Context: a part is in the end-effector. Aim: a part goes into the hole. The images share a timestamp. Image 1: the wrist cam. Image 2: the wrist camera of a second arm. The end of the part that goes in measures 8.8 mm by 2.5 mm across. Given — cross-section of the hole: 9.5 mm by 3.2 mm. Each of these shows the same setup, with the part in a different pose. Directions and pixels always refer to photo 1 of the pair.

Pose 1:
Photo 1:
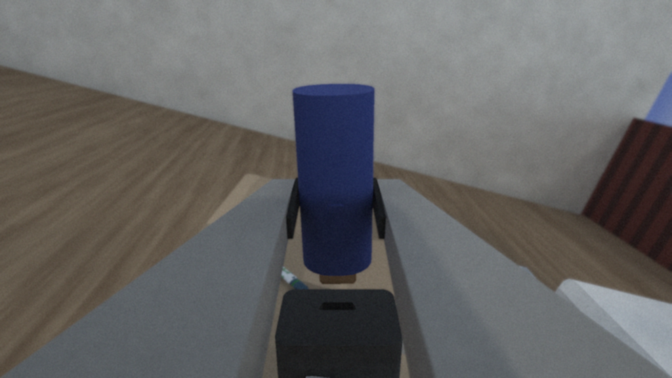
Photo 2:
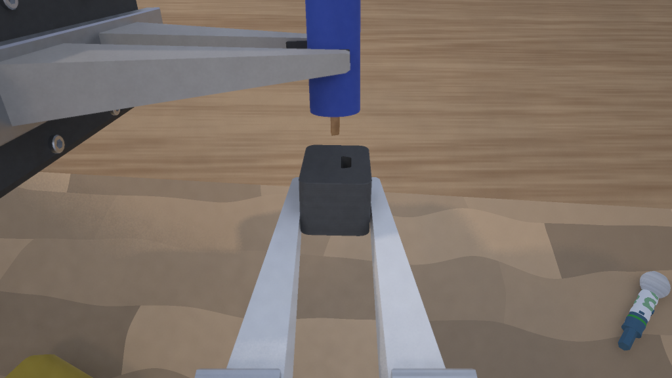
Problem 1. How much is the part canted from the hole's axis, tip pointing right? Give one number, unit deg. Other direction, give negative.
+1
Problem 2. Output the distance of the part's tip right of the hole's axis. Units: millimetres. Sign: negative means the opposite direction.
0
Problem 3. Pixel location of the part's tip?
(338, 281)
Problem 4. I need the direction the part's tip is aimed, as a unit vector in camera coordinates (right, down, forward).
[0.02, 0.92, 0.39]

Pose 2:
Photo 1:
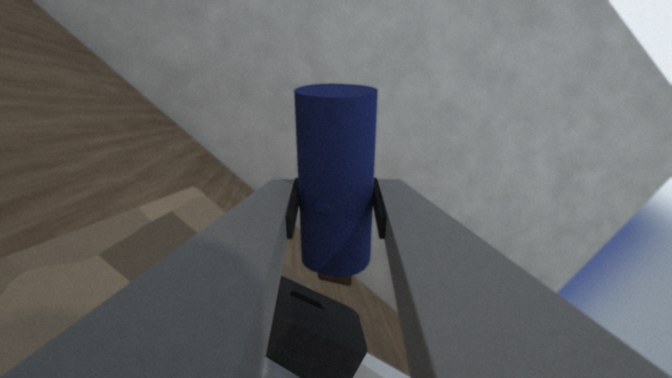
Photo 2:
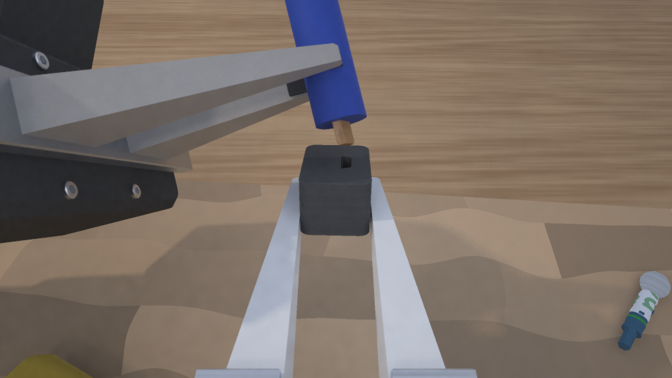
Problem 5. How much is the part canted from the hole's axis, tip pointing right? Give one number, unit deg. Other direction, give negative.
+23
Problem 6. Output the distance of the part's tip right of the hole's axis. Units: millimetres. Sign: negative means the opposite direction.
+4
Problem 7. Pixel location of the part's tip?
(335, 280)
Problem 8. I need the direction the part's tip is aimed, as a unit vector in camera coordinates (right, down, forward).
[0.00, 0.91, 0.41]

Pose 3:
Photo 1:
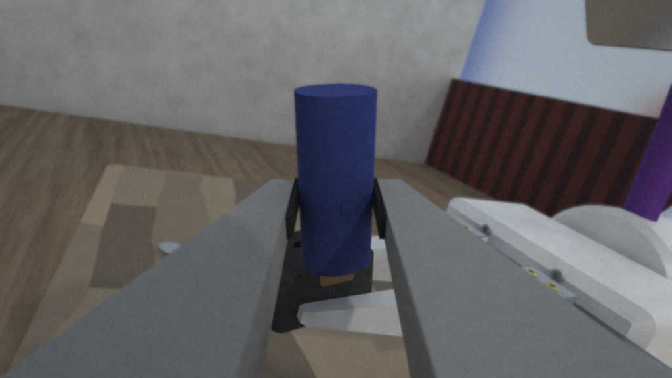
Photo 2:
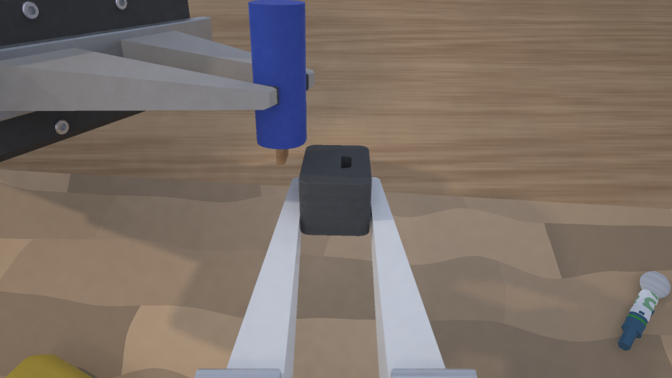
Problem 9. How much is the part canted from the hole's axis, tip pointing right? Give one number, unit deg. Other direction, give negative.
0
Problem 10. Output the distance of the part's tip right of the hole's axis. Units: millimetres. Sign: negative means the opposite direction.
+7
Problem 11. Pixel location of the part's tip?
(336, 280)
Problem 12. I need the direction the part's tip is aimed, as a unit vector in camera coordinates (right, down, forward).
[0.00, 0.91, 0.41]

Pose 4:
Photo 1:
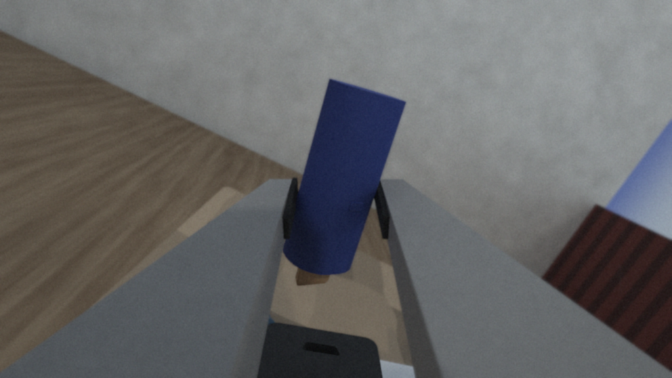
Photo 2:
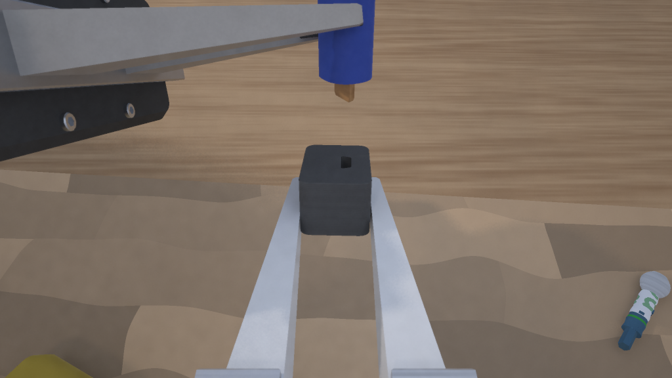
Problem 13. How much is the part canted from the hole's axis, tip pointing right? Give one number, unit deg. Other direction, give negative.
-4
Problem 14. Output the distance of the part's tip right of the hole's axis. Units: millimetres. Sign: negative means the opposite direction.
-6
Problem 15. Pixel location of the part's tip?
(309, 281)
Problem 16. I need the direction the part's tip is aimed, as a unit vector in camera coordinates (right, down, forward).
[-0.28, 0.92, 0.29]
